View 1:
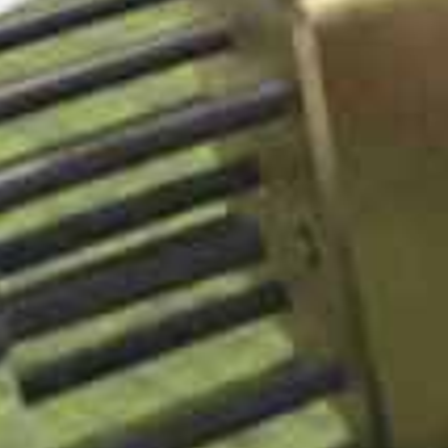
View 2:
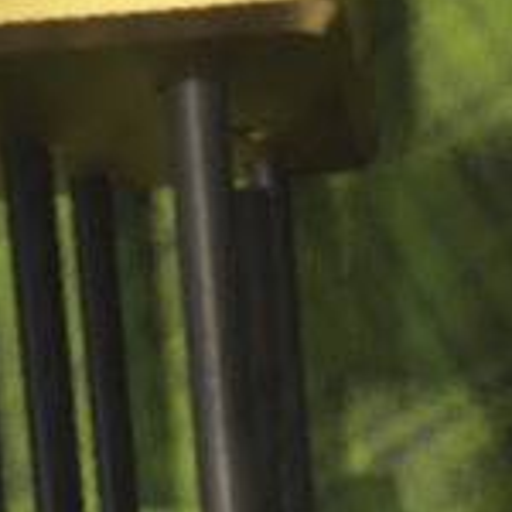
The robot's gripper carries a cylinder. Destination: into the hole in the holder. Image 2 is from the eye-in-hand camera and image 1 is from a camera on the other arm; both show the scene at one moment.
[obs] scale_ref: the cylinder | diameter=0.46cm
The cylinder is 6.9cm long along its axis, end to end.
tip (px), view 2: [243, 190]
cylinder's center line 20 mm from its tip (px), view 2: [255, 417]
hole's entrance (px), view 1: [308, 246]
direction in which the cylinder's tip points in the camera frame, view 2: [-0.04, -1.00, -0.07]
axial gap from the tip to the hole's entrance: 5 mm
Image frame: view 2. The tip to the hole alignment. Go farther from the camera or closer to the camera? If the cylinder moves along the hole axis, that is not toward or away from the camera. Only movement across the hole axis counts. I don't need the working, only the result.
farther
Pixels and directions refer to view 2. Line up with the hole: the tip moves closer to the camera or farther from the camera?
farther
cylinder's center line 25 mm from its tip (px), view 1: [52, 311]
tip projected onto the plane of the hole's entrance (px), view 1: [305, 226]
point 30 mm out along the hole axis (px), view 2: [264, 464]
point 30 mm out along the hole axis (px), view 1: [64, 335]
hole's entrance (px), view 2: [238, 134]
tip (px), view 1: [261, 241]
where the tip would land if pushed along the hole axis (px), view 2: [238, 127]
